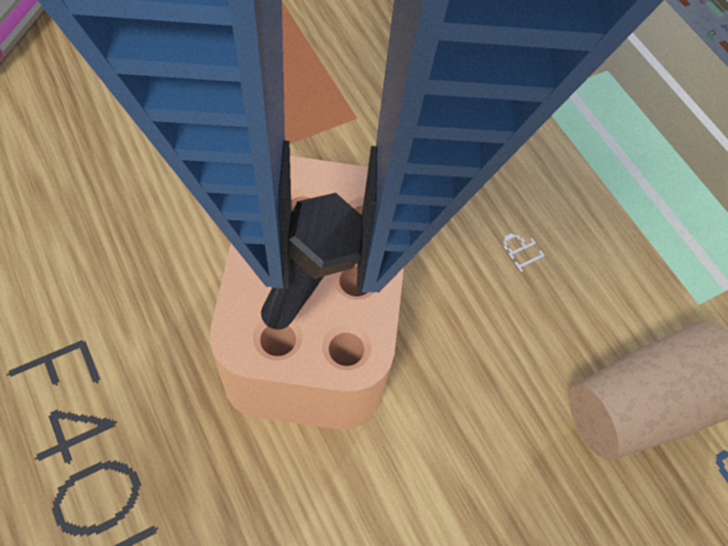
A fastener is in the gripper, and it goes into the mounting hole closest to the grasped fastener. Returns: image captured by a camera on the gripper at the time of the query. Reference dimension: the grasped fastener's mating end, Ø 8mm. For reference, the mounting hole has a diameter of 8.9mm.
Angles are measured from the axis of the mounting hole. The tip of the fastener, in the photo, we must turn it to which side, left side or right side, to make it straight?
right
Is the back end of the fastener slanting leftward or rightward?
It slants rightward.
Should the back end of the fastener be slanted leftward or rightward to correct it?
It should be slanted leftward.
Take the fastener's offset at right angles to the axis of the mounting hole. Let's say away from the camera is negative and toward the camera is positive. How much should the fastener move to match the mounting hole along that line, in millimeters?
+1 mm
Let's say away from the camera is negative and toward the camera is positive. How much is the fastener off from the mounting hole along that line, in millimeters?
-1 mm
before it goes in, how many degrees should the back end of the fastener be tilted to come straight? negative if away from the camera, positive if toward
-8°
